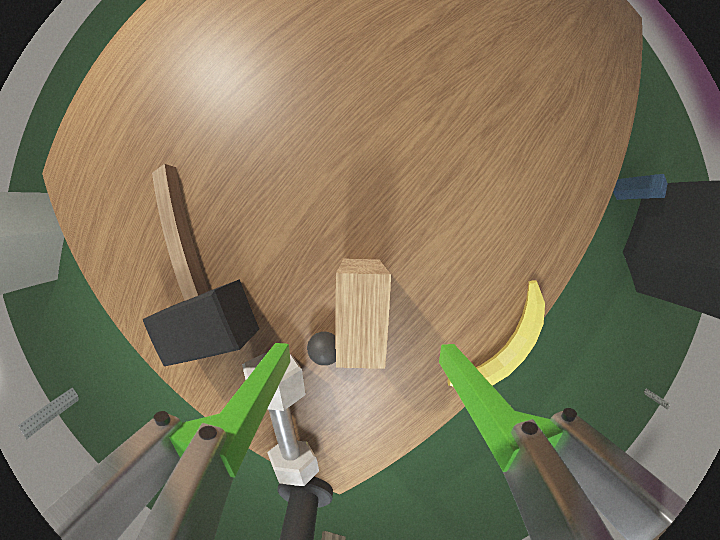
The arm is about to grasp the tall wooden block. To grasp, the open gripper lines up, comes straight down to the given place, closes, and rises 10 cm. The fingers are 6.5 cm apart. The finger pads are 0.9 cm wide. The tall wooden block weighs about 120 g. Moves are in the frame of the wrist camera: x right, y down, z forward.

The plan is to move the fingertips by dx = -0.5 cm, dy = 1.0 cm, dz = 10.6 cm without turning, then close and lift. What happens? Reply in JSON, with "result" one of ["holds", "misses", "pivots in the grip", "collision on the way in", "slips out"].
{"result": "holds"}

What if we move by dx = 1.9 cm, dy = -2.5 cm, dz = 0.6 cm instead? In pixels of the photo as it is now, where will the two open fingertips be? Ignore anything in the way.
[333, 294] and [476, 294]

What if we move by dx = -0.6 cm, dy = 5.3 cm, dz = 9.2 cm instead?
[316, 377] and [395, 377]

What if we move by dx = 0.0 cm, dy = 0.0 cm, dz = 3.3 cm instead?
[305, 334] and [422, 335]

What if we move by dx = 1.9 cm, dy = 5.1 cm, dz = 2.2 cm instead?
[340, 423] and [451, 417]
